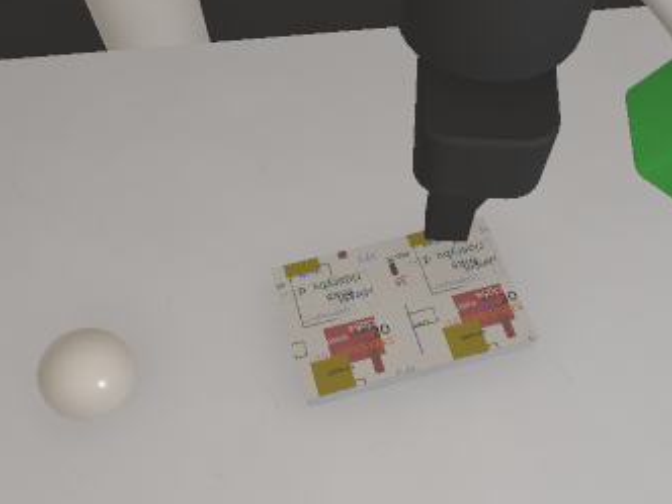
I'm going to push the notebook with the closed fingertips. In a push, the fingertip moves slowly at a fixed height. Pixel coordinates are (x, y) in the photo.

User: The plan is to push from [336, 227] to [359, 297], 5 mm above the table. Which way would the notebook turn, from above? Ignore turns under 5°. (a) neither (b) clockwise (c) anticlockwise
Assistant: c
